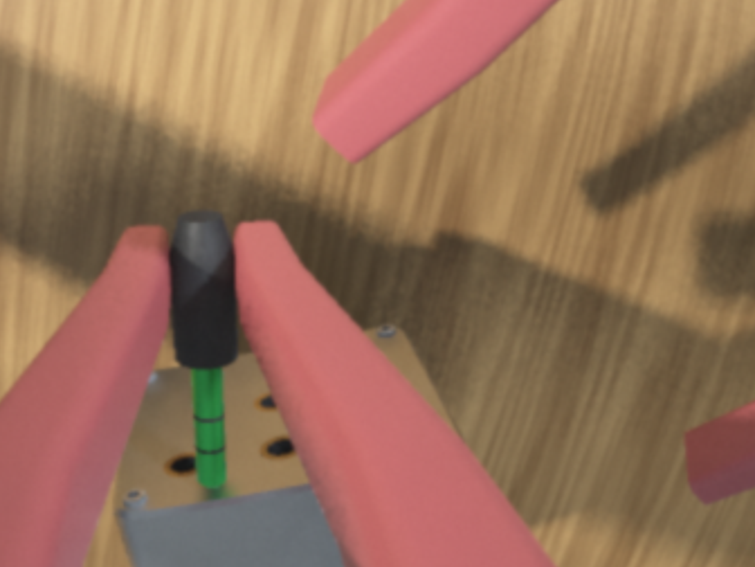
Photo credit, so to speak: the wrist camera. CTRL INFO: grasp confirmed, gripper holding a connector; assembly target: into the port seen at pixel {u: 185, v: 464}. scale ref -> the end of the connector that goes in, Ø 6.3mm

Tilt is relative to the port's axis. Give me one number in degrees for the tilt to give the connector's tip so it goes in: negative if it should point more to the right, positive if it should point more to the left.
-9°

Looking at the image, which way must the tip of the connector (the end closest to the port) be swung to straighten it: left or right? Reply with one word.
right

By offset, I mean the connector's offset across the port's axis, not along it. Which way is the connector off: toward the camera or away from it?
Toward the camera, 10.3 mm.

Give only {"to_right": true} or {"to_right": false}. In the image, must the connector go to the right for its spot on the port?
{"to_right": false}
